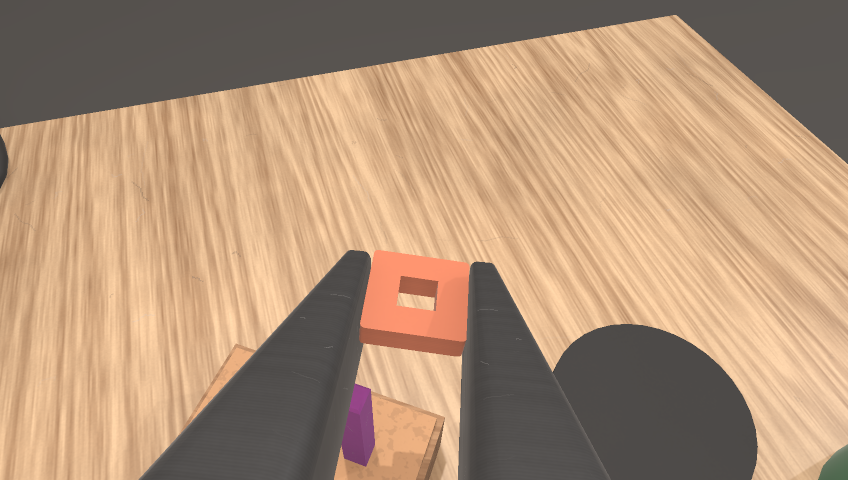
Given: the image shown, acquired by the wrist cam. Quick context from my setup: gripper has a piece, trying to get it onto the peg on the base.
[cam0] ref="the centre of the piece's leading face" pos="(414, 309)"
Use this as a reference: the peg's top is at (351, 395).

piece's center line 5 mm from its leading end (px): (417, 293)
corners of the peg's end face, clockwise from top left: (345, 381), (367, 389), (358, 410), (336, 402)
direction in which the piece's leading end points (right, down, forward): [-0.11, 0.70, 0.71]
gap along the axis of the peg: 27.5 mm
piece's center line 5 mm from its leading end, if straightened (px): (415, 295)
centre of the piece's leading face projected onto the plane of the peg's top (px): (411, 374)
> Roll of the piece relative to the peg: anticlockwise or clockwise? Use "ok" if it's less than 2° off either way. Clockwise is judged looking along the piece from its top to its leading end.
anticlockwise
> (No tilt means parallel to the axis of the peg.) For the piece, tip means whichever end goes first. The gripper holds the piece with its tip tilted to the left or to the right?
The tip is tilted to the left.
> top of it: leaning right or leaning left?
right
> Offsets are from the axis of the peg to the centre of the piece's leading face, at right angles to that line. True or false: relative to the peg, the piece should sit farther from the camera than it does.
False
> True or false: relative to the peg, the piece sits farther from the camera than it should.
True
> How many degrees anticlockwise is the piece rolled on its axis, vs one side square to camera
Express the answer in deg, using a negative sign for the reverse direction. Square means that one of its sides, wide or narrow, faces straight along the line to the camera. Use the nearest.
+3
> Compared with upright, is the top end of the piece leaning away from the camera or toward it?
away
